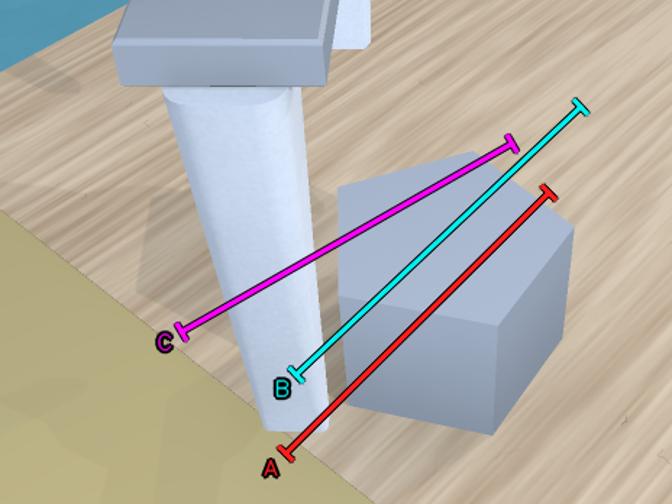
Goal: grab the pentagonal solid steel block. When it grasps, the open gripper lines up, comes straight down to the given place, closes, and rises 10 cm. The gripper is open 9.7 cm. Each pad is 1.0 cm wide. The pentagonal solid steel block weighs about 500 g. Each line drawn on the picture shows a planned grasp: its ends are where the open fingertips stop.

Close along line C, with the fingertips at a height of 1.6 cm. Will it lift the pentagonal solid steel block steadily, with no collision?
No
